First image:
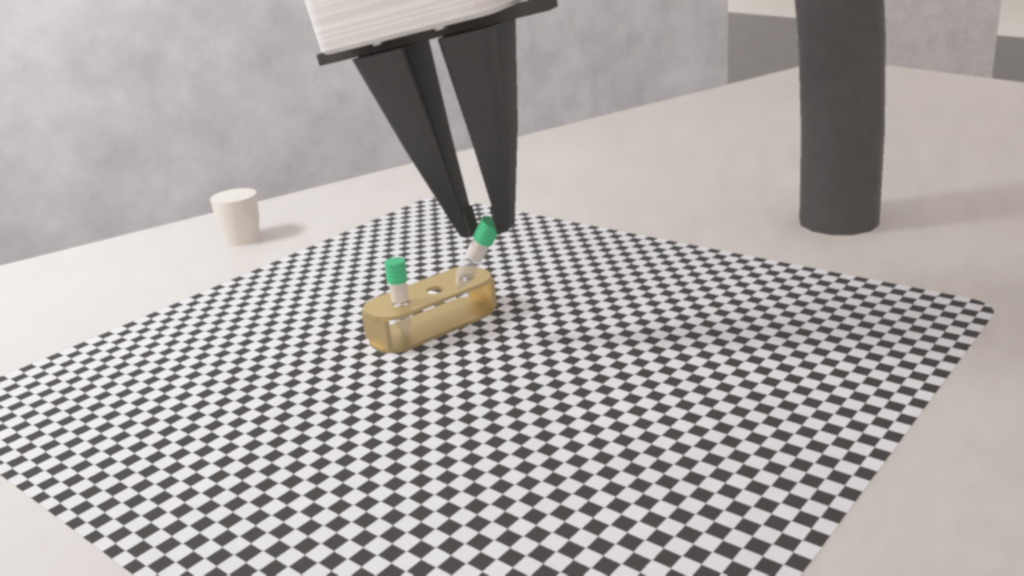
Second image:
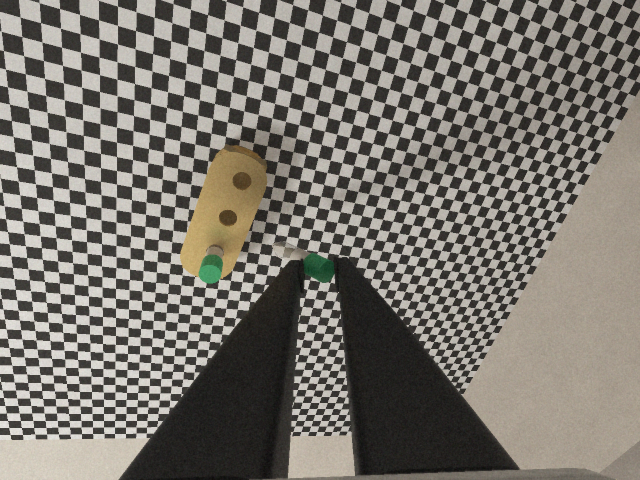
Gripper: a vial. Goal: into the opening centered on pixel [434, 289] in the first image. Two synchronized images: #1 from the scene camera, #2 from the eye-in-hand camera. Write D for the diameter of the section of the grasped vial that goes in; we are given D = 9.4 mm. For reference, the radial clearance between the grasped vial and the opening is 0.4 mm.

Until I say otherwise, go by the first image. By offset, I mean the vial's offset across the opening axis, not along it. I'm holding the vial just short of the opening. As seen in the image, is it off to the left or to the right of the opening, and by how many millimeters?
To the right, 13.1 mm

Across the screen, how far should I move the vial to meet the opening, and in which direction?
13.1 mm to the left

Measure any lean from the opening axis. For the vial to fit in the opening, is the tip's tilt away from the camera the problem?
Yes

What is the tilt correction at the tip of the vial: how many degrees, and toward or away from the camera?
14.8° toward the camera

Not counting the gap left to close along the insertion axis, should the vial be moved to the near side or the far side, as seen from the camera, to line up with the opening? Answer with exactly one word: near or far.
far

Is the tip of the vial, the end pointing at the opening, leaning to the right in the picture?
No

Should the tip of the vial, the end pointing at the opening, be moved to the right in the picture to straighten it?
Yes

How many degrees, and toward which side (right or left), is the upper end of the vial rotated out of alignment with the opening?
27.8° to the right
